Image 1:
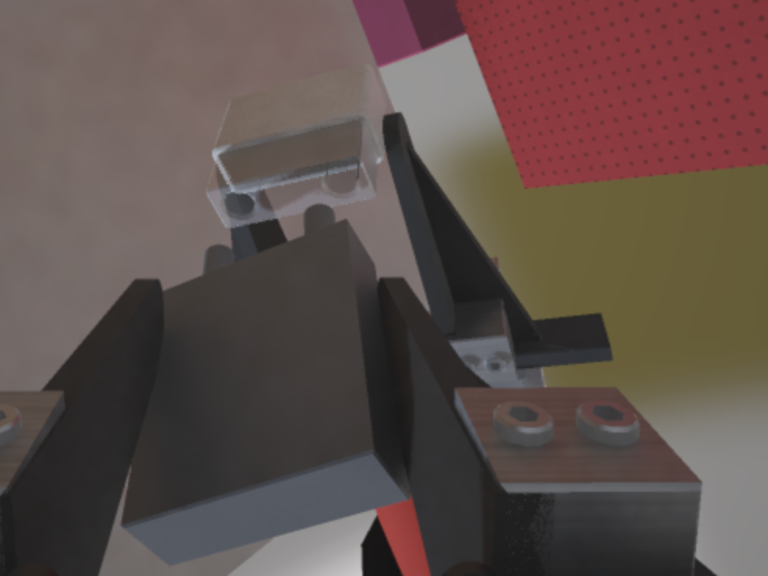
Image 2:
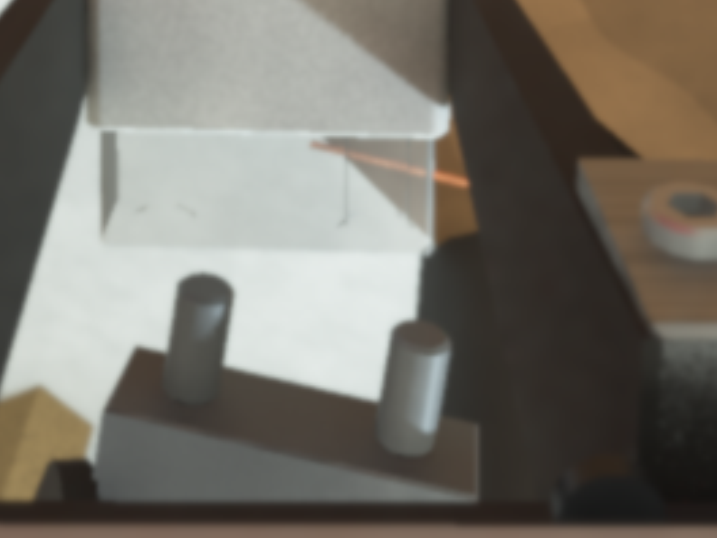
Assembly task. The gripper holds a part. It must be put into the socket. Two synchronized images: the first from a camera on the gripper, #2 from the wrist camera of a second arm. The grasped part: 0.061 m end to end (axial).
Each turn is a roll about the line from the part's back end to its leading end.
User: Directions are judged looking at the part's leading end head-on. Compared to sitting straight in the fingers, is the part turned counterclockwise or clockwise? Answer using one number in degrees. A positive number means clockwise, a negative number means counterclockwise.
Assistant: 27.2
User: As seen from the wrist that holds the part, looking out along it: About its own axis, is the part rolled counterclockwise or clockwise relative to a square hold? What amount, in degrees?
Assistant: 27.2° counterclockwise
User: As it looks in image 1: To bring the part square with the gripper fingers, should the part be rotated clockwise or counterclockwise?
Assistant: Clockwise
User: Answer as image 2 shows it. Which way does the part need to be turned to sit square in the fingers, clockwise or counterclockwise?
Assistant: Counterclockwise
